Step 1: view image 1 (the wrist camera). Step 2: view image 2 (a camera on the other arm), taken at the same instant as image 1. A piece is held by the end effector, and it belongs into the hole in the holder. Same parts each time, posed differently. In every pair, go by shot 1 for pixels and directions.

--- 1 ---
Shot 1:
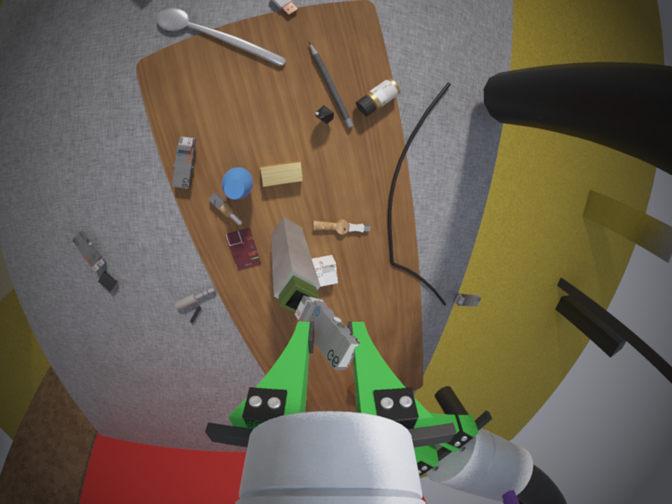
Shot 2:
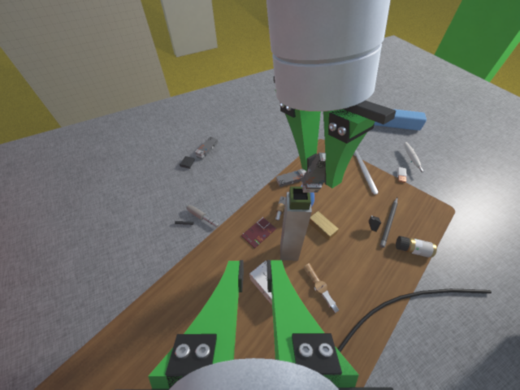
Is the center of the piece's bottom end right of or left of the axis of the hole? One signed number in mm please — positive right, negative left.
5.2
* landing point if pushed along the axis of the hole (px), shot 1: (305, 294)

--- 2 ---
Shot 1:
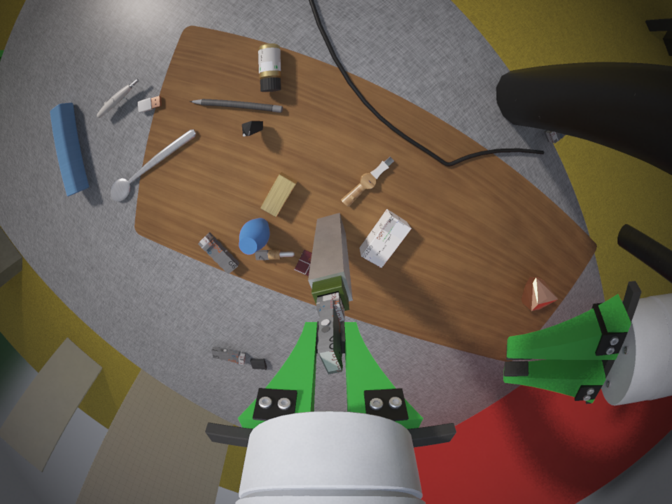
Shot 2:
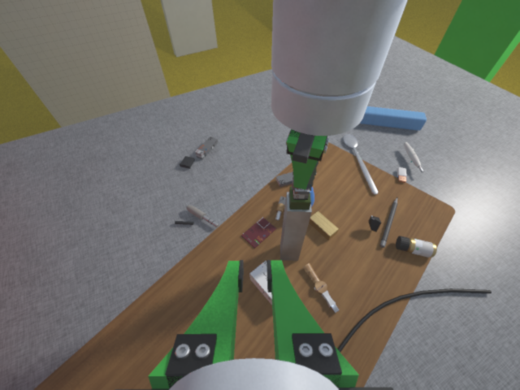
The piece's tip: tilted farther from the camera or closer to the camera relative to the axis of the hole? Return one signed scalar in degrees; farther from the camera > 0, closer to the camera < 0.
0
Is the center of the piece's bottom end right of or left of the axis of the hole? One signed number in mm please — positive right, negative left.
0.0
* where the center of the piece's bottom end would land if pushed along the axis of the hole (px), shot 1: (330, 302)

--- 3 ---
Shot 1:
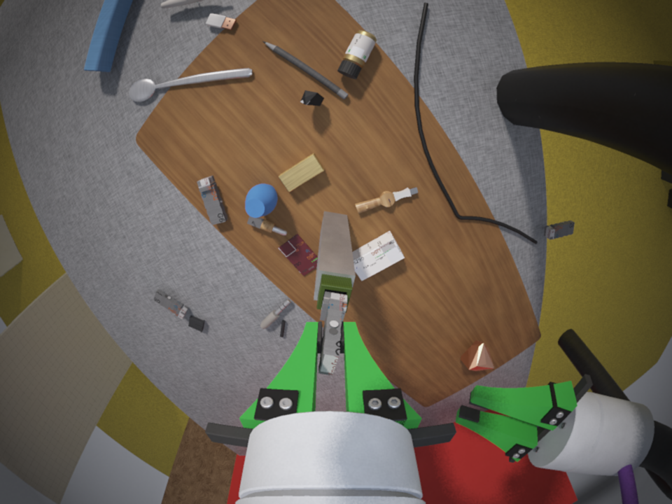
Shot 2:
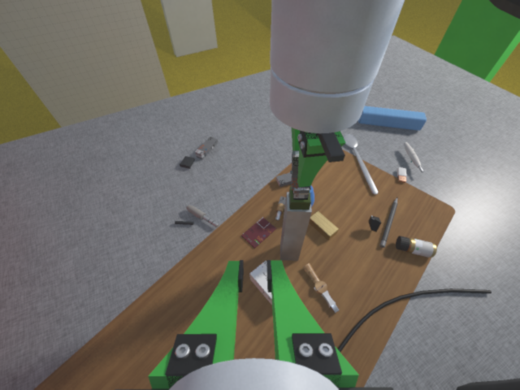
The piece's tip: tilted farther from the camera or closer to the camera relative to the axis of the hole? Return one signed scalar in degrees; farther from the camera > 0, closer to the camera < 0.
-4
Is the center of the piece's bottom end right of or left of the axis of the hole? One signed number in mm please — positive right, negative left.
0.0
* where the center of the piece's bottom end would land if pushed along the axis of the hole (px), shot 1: (334, 299)

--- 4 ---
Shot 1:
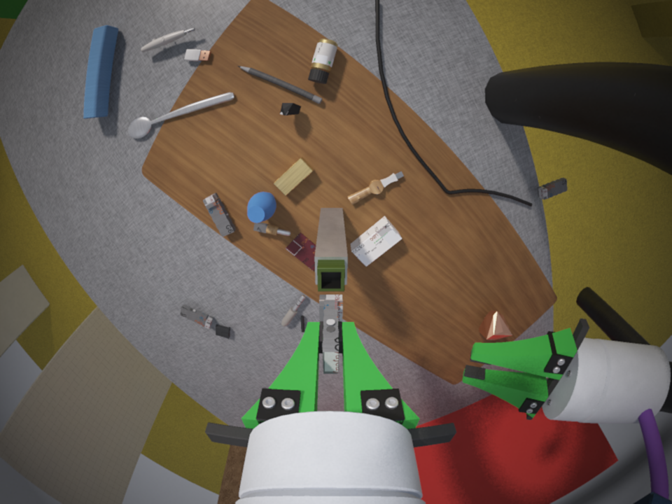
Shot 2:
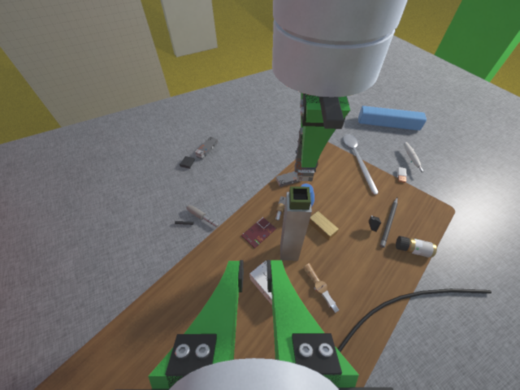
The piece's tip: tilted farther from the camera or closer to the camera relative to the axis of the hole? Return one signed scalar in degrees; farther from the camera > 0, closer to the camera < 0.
0
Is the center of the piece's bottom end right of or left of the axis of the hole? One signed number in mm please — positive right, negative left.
0.0
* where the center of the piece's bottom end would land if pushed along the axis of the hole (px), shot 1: (331, 280)

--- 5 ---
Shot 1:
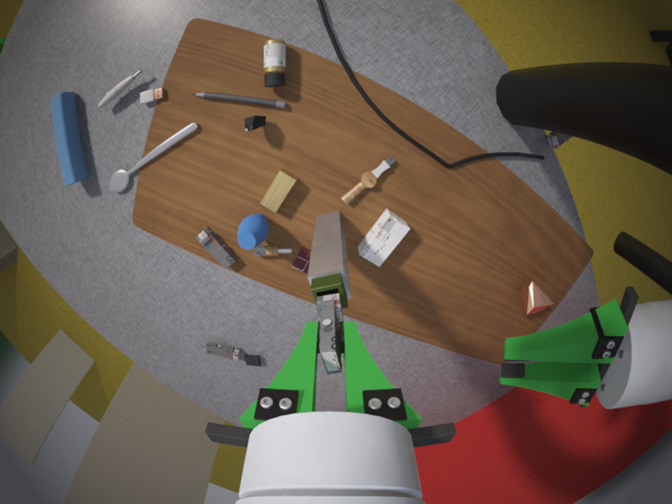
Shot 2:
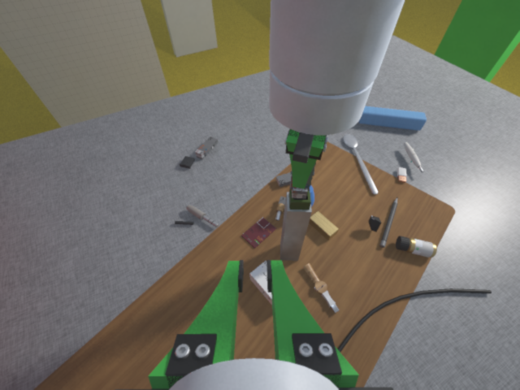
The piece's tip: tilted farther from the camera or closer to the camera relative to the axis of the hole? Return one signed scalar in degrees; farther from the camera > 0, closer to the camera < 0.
0
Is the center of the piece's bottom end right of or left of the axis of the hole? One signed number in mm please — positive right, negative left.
0.4
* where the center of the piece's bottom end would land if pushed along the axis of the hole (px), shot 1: (330, 301)
